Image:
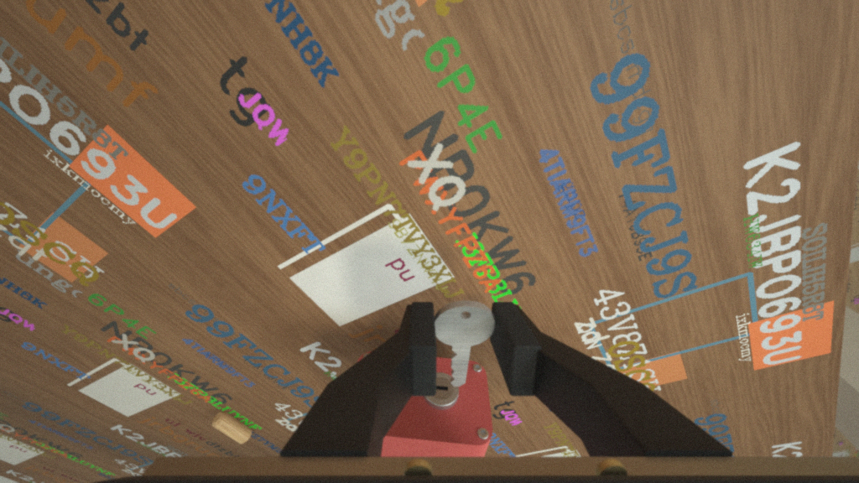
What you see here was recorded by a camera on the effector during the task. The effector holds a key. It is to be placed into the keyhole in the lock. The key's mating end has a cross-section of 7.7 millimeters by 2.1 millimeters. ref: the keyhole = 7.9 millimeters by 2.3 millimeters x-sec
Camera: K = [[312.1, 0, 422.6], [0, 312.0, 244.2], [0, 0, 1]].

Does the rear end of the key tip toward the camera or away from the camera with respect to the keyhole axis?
Toward

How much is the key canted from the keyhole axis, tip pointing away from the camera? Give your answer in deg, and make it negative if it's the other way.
+3

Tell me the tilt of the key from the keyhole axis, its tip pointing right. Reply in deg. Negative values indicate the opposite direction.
+3

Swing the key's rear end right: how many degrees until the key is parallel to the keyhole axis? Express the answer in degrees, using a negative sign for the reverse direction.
+3

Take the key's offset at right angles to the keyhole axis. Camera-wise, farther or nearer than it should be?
Nearer

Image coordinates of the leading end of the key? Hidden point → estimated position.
(456, 384)

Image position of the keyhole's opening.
(441, 388)

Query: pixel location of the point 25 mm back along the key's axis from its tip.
(460, 352)

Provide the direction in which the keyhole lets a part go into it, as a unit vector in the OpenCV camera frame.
[-0.06, 0.83, 0.55]

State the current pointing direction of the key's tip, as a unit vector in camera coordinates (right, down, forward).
[-0.01, 0.82, 0.58]

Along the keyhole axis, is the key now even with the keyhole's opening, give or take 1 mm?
No

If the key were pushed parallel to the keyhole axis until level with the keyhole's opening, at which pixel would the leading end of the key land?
(450, 413)

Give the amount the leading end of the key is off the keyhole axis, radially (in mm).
15 mm
